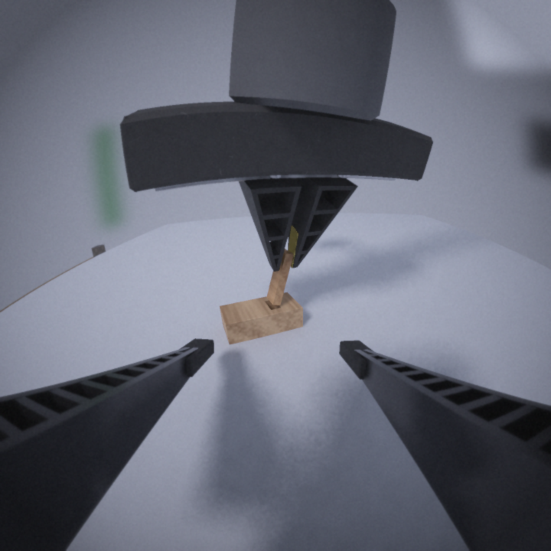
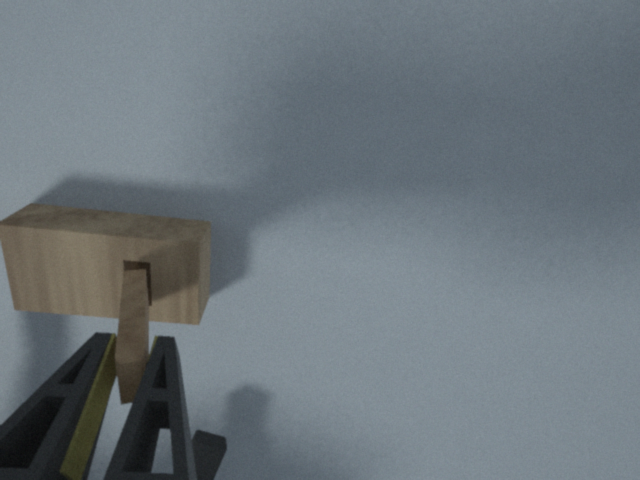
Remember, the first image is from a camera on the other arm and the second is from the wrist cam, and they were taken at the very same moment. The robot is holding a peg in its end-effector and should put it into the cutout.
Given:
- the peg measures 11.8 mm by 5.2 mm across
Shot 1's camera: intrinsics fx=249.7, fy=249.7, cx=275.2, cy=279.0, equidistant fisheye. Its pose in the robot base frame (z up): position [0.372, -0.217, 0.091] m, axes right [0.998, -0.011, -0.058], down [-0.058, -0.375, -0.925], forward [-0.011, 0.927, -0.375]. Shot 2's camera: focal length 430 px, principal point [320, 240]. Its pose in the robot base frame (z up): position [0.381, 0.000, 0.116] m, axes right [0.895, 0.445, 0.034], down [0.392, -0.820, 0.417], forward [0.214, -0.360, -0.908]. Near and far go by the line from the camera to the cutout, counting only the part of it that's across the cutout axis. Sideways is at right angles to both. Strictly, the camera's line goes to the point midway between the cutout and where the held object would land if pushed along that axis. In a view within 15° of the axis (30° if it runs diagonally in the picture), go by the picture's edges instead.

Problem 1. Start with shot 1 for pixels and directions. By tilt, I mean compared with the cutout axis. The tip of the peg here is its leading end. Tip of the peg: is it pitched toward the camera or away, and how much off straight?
Toward, 5.0°

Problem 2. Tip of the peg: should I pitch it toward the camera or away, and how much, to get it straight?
Away, 5.0°

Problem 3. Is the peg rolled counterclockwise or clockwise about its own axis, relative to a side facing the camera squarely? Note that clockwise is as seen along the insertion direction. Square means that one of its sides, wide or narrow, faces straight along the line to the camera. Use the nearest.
Counterclockwise

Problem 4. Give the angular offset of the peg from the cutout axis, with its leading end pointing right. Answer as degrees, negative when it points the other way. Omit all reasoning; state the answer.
-17.0

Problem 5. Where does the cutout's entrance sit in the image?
[272, 304]

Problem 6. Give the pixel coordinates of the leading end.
[273, 302]

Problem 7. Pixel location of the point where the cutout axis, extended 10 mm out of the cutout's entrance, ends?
[271, 290]

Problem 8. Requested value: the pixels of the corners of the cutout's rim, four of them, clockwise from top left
[264, 301], [274, 299], [281, 307], [271, 310]

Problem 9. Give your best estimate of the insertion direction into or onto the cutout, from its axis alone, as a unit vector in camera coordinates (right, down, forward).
[0.06, 0.93, 0.38]

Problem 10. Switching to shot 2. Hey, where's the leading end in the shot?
[136, 288]

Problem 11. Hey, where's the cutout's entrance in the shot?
[137, 283]

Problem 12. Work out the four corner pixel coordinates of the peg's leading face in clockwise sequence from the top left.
[127, 271], [142, 270], [145, 303], [130, 305]

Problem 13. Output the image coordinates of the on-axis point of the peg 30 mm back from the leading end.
[133, 365]

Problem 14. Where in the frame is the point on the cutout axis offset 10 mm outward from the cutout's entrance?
[123, 304]

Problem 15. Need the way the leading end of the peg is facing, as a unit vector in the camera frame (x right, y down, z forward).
[-0.33, -0.43, 0.84]

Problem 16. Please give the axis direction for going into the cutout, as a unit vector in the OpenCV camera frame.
[-0.03, -0.42, 0.91]

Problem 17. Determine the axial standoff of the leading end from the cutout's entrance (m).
0.0018 m

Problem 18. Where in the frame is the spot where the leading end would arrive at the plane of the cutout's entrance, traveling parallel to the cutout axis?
[138, 284]

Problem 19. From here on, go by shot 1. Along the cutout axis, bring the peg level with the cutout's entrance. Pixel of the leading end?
[273, 304]
